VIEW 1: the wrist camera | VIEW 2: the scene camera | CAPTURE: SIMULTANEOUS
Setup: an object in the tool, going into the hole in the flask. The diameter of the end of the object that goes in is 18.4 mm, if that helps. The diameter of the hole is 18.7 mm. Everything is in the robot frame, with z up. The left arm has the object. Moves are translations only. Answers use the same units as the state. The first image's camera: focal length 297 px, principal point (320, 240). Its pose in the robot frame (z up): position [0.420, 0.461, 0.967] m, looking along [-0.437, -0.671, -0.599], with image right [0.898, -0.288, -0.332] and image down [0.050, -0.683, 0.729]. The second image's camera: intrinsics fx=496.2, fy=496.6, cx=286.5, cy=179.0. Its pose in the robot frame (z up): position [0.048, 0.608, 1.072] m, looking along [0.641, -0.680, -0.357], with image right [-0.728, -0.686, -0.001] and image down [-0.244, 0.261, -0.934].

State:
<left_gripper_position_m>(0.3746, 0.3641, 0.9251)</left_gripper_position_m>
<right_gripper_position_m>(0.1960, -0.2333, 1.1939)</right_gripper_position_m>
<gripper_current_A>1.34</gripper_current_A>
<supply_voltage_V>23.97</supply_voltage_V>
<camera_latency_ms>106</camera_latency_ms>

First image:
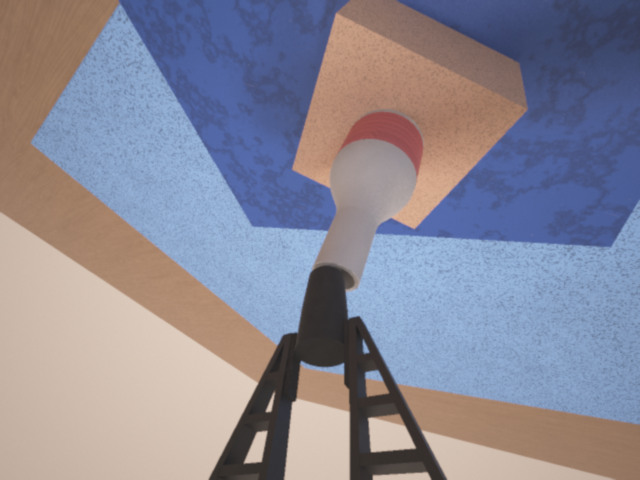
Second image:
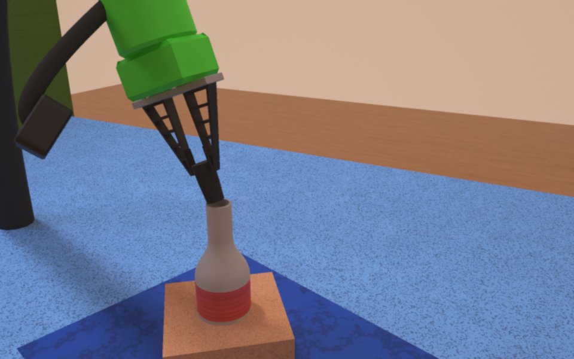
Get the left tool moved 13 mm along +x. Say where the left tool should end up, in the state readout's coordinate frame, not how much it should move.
(0.3876, 0.3641, 0.9251)

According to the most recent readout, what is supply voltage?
23.97 V
